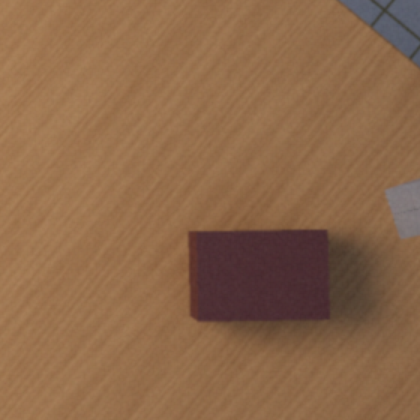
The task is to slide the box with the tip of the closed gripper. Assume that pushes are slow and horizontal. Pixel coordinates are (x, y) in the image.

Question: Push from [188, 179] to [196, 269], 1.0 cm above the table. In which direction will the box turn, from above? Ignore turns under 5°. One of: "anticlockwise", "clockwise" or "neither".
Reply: anticlockwise
